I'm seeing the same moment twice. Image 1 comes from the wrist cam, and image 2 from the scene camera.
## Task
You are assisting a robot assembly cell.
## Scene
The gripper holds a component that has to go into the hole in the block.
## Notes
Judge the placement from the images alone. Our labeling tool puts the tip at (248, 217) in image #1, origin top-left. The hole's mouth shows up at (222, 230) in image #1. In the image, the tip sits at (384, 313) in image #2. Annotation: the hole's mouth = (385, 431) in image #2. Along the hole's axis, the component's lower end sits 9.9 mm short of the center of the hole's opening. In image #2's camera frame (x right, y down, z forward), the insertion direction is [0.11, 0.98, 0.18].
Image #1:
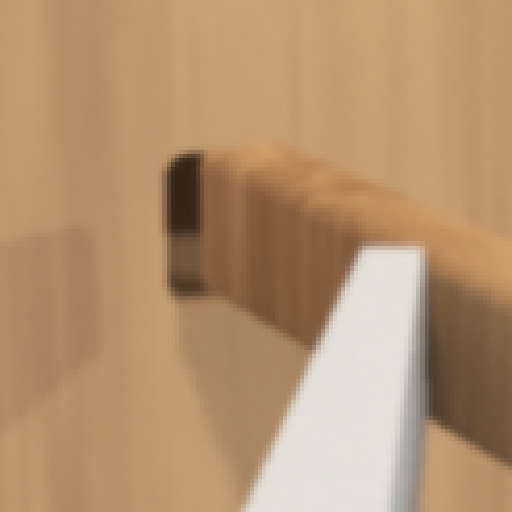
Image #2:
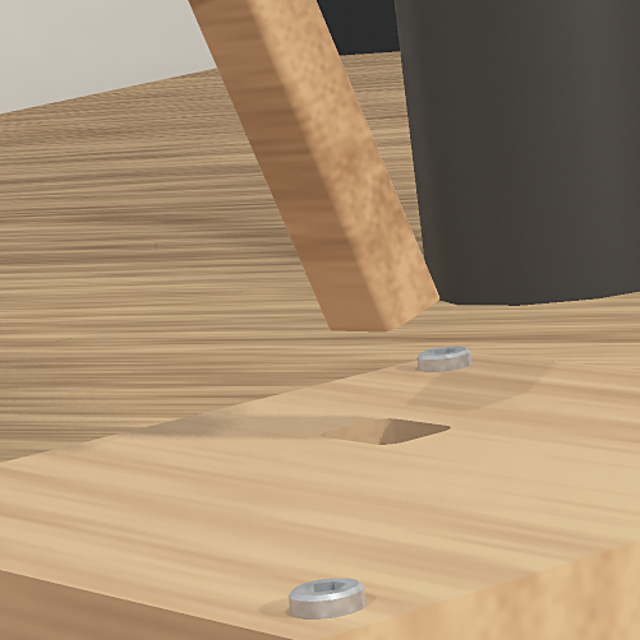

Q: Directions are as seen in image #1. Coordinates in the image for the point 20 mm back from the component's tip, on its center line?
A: (398, 294)

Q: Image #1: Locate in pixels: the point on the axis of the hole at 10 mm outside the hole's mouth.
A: (238, 261)

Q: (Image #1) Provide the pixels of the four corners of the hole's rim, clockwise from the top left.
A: (162, 153), (277, 149), (280, 305), (167, 310)

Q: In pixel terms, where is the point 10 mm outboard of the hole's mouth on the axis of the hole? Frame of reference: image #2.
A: (370, 309)

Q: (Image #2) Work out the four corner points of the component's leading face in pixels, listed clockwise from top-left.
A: (324, 330), (378, 295), (445, 296), (390, 332)

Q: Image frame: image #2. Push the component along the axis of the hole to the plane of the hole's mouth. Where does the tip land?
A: (398, 435)

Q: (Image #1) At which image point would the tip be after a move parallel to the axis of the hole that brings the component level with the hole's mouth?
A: (231, 189)

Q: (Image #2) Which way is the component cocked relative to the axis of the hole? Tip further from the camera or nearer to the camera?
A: Further

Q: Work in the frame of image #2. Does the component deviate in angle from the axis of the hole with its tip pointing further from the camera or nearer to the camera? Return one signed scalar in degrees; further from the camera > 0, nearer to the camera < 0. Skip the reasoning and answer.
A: 8

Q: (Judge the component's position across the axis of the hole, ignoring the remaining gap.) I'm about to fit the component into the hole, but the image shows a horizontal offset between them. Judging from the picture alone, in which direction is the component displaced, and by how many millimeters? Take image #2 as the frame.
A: Right, 1 mm.

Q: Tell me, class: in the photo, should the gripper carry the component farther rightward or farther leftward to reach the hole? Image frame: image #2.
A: It should carry it farther leftward.

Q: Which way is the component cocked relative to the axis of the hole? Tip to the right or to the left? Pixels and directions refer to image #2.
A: Right

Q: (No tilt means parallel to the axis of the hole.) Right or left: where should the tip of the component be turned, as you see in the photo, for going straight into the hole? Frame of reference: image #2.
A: left

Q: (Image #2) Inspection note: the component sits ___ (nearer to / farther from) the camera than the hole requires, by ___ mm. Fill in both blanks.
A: Nearer to, 3 mm

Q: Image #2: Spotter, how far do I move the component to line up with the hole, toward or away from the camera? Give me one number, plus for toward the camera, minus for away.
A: -3 mm

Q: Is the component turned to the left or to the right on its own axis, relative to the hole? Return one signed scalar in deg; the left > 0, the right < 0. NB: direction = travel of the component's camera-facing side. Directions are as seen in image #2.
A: 0

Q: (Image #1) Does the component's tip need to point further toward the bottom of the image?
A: Yes

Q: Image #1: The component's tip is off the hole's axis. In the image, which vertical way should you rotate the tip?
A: Down
